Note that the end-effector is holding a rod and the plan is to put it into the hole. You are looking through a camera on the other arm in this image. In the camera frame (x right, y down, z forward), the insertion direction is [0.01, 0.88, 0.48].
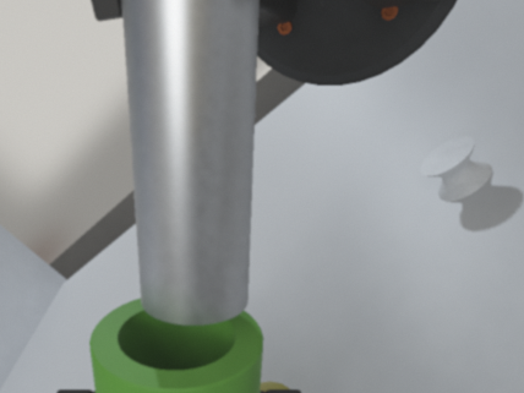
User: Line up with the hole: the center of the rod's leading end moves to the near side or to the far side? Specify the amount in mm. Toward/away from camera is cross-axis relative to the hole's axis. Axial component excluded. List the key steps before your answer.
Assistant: Leading end at [194, 298], hole at [176, 333]
Gap along the axis ≈ 4.0 mm
Pushed straight in, it lands at [194, 315]
Its miss has a component of 18.1 px to the far side
Scale that way ≈ 2.69 px/mm
Offset = 18.1 / 2.69 = 6.7 mm
=> Near side, 6.7 mm

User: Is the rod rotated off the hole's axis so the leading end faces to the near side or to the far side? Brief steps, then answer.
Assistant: If it were straight, the rod would be seen about 60° from end-on
It's seen about 63° from end-on
Its back end leans 63 - 60 = 3° to the far side, so its leading end points to the near side
=> Near side

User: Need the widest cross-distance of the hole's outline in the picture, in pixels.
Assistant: 118 px

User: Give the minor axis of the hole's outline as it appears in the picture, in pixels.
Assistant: 66 px

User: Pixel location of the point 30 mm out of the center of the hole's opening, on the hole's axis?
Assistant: [173, 184]

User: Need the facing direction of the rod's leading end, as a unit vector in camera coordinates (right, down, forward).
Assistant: [0.02, 0.90, 0.43]

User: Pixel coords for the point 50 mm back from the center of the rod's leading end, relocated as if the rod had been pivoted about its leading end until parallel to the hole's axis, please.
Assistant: [193, 22]

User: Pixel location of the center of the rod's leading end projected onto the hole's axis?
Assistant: [176, 316]
